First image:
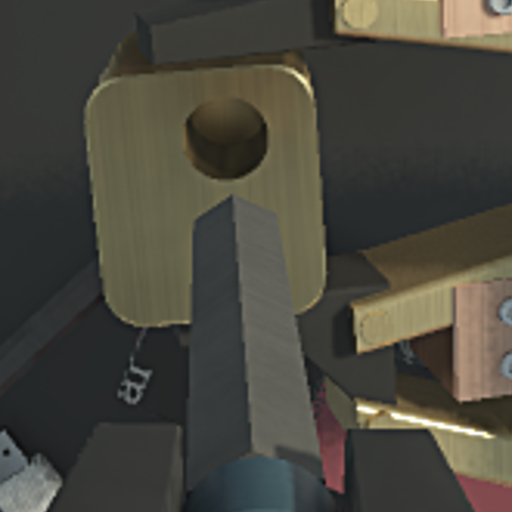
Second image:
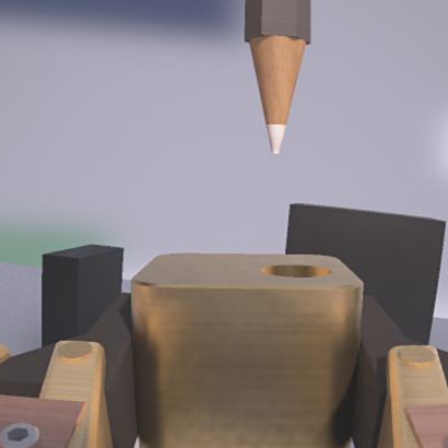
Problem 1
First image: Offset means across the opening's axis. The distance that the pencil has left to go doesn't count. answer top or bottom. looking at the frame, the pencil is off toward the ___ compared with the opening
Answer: bottom

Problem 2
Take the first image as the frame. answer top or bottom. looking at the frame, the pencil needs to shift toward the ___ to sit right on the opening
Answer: top

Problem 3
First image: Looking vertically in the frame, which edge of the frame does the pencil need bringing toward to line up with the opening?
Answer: The top edge

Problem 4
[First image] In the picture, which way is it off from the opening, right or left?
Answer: right

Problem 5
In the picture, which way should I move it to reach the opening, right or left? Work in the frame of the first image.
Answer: left
